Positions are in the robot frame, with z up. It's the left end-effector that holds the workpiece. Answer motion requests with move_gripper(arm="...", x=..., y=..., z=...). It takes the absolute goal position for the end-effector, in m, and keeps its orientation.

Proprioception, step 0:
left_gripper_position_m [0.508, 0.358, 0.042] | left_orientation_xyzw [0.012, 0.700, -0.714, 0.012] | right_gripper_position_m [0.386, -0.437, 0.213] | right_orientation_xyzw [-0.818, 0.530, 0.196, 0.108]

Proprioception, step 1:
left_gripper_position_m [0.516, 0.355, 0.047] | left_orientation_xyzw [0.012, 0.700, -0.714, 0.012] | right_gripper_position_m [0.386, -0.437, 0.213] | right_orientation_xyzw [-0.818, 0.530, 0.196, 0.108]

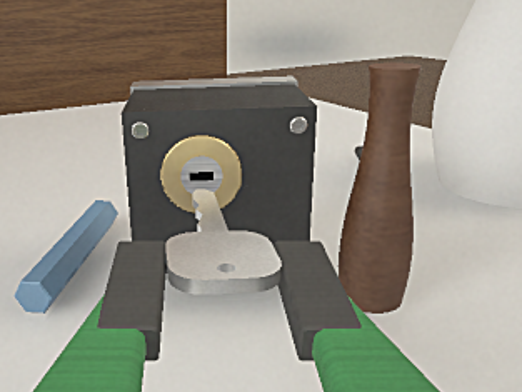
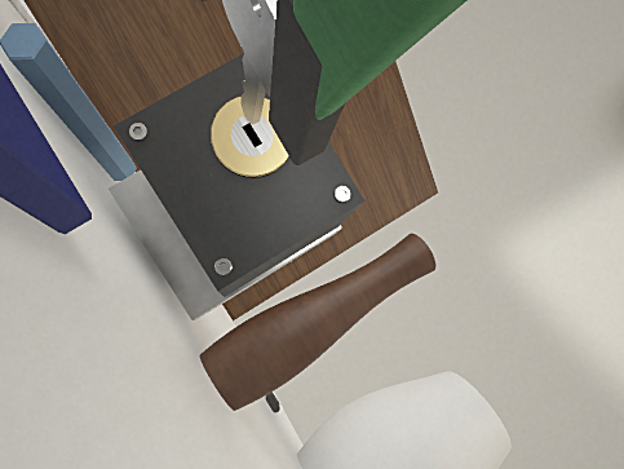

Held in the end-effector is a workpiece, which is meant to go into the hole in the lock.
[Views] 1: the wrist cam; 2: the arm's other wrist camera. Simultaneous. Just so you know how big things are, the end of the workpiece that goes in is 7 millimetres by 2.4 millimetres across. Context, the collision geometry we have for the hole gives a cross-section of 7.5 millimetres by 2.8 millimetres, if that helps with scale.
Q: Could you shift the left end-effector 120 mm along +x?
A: move_gripper(arm="left", x=0.636, y=0.355, z=0.047)
